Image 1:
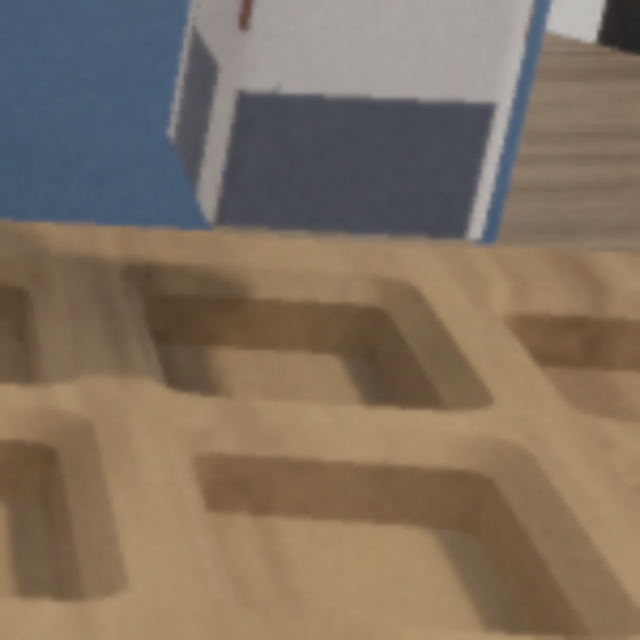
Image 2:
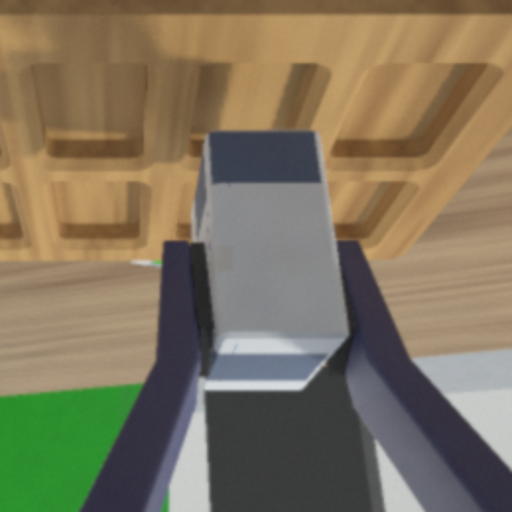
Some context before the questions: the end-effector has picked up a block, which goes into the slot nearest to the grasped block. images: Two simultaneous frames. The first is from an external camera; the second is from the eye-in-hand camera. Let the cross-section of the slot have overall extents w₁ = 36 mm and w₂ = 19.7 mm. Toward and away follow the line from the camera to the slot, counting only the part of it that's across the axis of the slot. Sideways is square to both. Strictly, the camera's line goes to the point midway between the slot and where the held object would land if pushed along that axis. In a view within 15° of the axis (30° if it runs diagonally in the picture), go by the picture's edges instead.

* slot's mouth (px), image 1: x=291, y=330
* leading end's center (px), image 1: x=311, y=190
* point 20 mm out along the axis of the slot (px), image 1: x=345, y=57
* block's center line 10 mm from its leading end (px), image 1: x=338, y=50
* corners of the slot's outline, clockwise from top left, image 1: x=140, y=267, x=388, y=280, x=470, y=405, x=180, y=387
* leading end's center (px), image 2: x=249, y=174
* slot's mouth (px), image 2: x=247, y=123
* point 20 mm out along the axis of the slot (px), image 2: x=257, y=225
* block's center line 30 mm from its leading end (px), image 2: x=265, y=347
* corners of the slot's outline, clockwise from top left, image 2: x=202, y=69, x=322, y=69, x=284, y=166, x=187, y=166
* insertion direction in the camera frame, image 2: [0.00, -0.86, 0.52]
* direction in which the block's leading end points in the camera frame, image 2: [0.00, -0.85, 0.52]
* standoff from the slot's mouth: 10.4 mm
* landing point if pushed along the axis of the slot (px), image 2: x=244, y=123
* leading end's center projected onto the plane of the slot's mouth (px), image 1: x=284, y=330
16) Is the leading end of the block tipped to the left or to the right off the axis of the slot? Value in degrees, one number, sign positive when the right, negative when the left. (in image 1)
0
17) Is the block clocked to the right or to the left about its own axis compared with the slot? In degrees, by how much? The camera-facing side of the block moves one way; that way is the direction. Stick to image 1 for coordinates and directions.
0°
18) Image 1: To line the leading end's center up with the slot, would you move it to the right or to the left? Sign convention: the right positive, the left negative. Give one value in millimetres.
0.6
